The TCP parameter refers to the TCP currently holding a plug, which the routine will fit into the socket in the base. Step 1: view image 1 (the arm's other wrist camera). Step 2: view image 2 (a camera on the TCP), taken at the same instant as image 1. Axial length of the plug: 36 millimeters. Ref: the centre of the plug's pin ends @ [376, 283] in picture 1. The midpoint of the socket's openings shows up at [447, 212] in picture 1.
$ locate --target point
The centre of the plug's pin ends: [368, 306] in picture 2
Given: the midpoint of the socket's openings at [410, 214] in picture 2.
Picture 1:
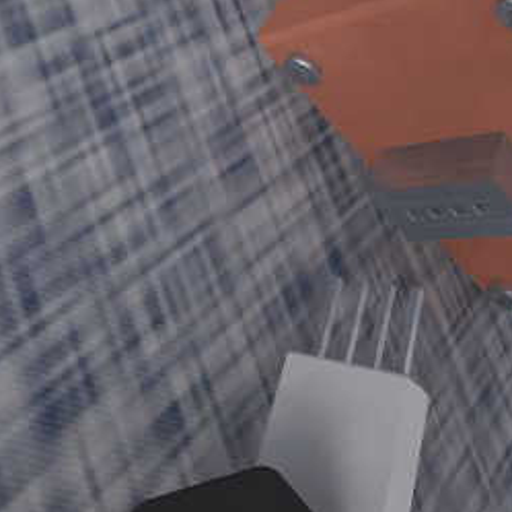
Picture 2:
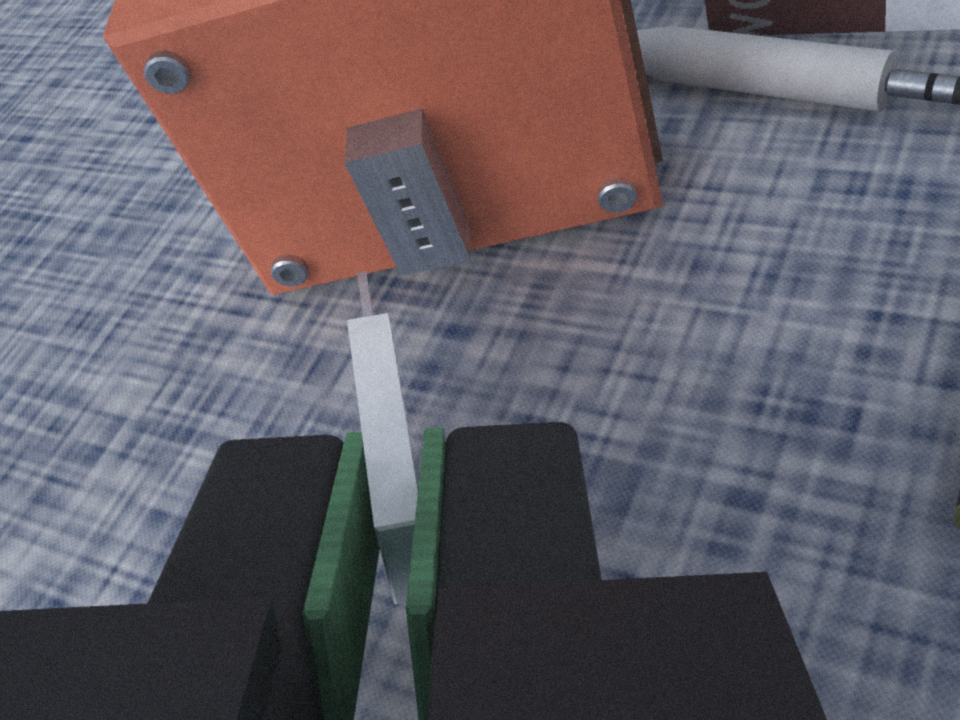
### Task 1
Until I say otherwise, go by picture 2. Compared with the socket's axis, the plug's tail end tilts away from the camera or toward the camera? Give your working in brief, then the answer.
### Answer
If it were straight, the plug would be seen about 48° from end-on
It's seen about 46° from end-on
Its tail end leans 48 - 46 = 2° toward the camera, so its tip points away from the camera
Final answer: toward

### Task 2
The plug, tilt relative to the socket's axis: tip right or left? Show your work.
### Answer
Tip at [368, 306]
30 mm back along its center line: [400, 516]
If it were straight, that would be at [356, 524]
The difference has a component of 43.6 px right
At about 9.88 px/mm, that's 43.6 / 9.88 = 4.4 mm
Its tail end leans asin(4.4 / 30) = 8° that way, so its tip points left
Final answer: left

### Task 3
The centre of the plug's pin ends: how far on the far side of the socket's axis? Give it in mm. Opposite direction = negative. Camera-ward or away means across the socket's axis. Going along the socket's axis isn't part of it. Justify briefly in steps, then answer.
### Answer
Picture 2: tip at [368, 306], socket at [410, 214]
Picture 1: tip at [376, 283], socket at [447, 212]
Let g be the gap along the axis, d the offset away from picture 2's camera, and s the offset to the right in picture 2
s ≈ -4.7 mm
In picture 2 it looks 11.1 mm out along the axis: 0.68 g + 0.73 d + 0.02 s = 11.1
In picture 1 it looks -5.2 mm across the axis (right is positive): -0.91 d + 0.4 s = -5.2
Solving: g = 12.5 mm, d = 3.6 mm
Final answer: 3.6

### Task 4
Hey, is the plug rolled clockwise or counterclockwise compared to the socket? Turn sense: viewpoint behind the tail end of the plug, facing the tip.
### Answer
clockwise

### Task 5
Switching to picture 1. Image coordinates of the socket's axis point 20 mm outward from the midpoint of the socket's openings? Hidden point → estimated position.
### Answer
[397, 388]

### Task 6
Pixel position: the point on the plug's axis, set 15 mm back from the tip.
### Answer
[339, 446]

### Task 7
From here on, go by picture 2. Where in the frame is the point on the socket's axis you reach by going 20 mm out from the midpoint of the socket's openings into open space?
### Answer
[407, 335]

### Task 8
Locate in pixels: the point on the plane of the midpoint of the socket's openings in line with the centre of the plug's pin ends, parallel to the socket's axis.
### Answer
[372, 233]

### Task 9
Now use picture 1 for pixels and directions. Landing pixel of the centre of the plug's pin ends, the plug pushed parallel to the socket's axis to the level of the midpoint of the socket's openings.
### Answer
[409, 183]
